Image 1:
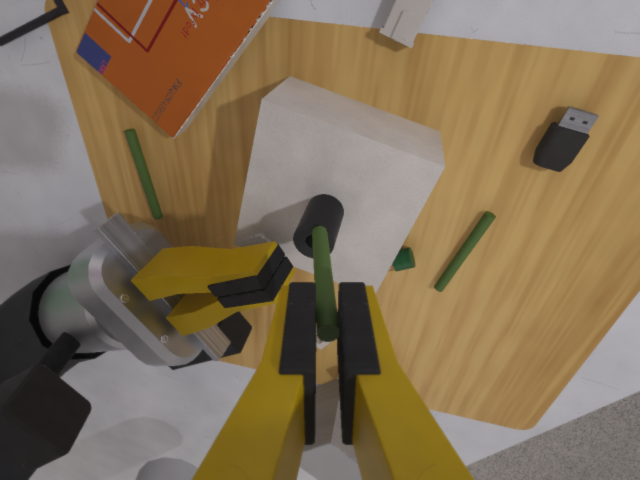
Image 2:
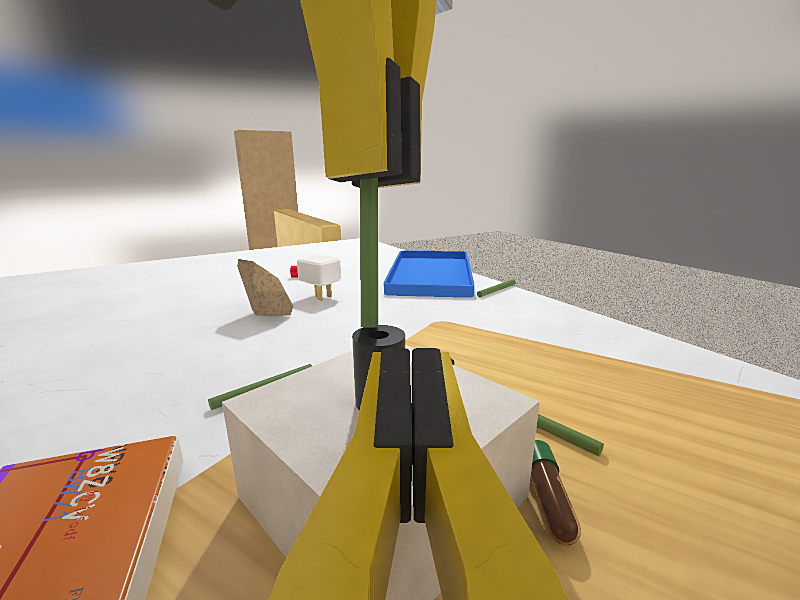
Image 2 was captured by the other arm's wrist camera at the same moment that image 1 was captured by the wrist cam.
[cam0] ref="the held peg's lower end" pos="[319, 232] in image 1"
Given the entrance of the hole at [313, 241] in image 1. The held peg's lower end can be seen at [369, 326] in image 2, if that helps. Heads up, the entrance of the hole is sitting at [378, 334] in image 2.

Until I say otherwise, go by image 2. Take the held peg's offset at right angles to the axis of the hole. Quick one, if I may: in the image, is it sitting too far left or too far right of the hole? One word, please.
left
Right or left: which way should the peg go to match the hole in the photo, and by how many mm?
Right, 3.3 mm
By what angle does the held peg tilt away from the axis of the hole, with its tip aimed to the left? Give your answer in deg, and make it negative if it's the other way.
2
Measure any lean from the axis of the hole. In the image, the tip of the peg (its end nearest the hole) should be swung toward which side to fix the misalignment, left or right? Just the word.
right
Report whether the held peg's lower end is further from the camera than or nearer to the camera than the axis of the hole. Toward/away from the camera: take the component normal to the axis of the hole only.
Further
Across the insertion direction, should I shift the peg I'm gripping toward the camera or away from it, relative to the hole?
I should shift it toward the camera.
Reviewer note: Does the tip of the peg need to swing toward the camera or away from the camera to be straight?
The tip needs to swing 16° away from the camera.
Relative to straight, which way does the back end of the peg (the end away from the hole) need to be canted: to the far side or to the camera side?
Camera side
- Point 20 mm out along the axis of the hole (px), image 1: [302, 270]
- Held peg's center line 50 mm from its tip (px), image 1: [325, 305]
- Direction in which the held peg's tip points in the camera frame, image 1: [-0.04, -0.47, 0.88]
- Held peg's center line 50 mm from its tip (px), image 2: [369, 186]
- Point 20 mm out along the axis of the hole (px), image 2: [377, 280]
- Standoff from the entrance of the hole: 0.10 cm
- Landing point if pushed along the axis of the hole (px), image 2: [369, 328]
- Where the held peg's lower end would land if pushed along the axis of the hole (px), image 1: [320, 231]
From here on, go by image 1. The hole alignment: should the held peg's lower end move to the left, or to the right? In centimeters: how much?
Left, 0.11 cm
